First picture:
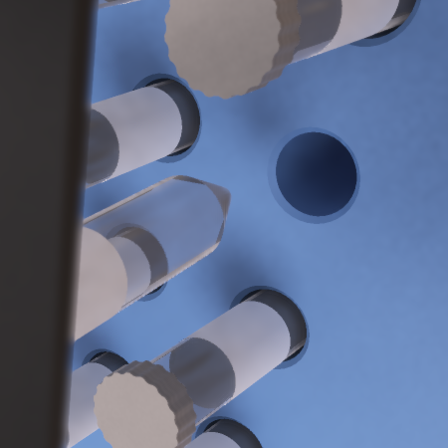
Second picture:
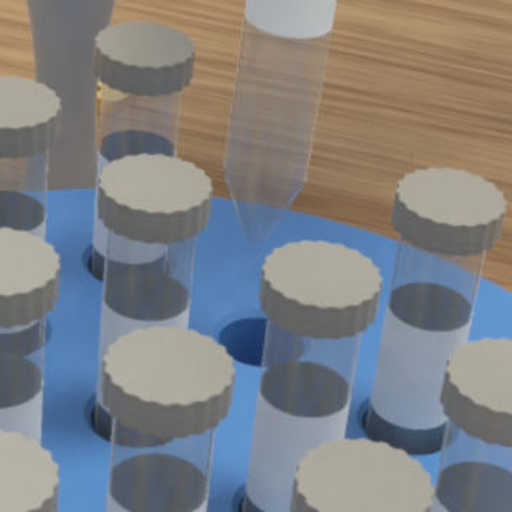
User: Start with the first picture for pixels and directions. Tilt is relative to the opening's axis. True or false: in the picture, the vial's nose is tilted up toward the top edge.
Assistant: True
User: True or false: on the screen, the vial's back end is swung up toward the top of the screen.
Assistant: False
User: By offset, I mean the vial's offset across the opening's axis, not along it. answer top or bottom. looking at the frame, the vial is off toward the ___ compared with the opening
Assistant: top
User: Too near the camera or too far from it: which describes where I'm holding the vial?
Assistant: Too far from it.
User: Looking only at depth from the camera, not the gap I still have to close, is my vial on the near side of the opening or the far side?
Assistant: It's on the far side.
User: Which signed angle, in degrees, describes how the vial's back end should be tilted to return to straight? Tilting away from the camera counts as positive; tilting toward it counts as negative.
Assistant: +2.5°
